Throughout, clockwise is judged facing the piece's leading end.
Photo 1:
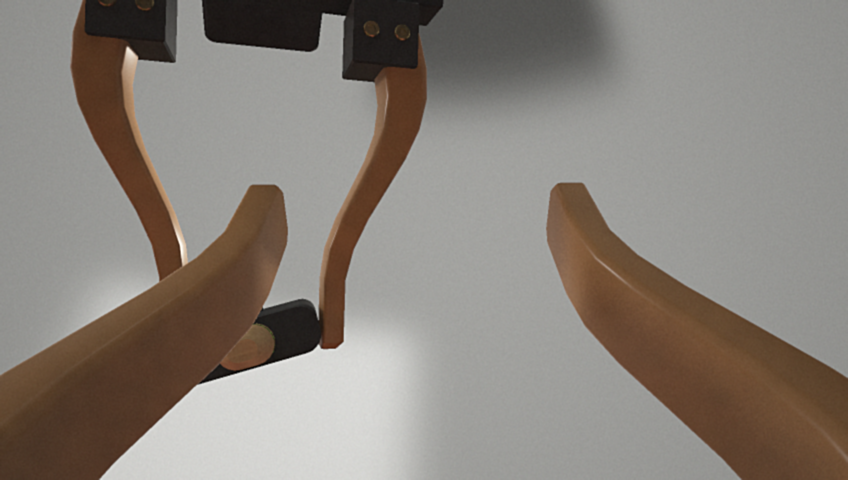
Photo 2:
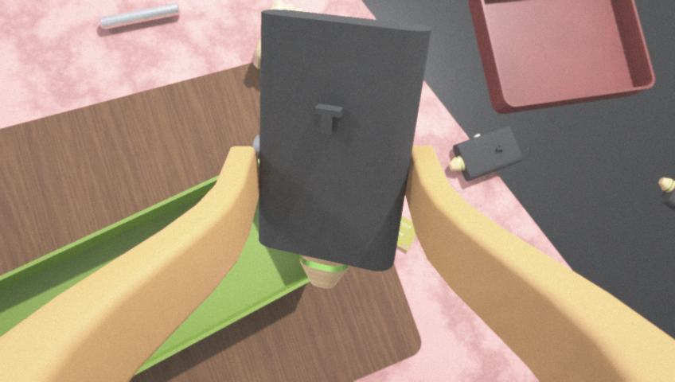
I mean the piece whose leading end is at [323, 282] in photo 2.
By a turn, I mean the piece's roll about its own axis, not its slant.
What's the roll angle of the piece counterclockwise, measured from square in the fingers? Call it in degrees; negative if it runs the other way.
16
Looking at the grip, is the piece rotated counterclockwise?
Yes
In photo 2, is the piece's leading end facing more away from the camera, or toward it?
Away
